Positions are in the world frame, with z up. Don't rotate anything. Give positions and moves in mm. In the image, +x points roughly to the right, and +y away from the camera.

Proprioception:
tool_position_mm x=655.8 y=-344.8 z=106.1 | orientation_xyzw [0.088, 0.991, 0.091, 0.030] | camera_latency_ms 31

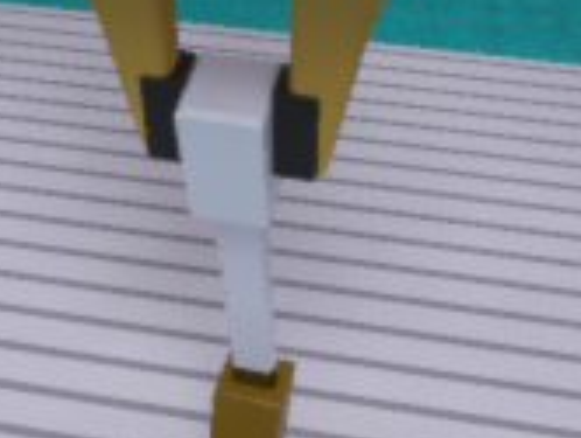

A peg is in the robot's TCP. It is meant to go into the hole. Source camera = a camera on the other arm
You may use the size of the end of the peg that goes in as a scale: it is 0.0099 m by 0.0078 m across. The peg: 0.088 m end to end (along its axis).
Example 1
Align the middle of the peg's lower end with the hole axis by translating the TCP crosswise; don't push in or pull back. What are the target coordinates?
x=656.4 y=-345.5 z=106.1
